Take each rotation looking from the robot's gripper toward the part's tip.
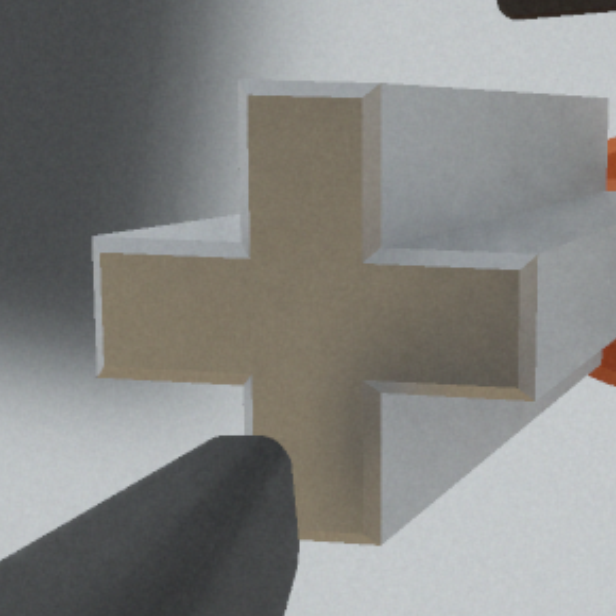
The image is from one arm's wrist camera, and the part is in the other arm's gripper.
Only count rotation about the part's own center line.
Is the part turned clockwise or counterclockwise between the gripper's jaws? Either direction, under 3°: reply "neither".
counterclockwise
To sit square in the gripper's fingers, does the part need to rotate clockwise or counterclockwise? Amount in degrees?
clockwise, 5°
